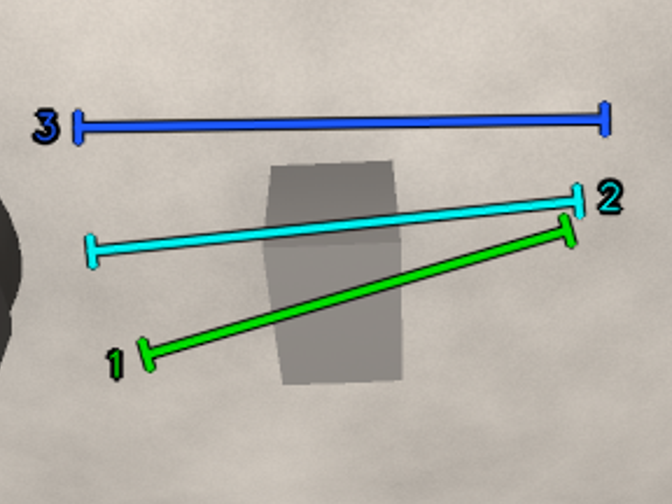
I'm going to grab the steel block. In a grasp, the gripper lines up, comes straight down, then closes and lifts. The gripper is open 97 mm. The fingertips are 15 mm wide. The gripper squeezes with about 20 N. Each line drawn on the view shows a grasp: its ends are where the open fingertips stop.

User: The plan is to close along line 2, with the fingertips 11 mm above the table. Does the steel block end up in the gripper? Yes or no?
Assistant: Yes
